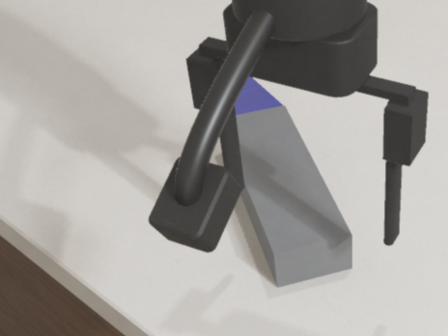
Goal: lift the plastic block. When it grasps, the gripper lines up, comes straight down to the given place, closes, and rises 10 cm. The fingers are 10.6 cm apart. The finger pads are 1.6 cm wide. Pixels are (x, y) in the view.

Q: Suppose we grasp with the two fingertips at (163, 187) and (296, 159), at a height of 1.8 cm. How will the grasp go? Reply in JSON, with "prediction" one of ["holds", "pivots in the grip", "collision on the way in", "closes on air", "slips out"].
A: {"prediction": "collision on the way in"}
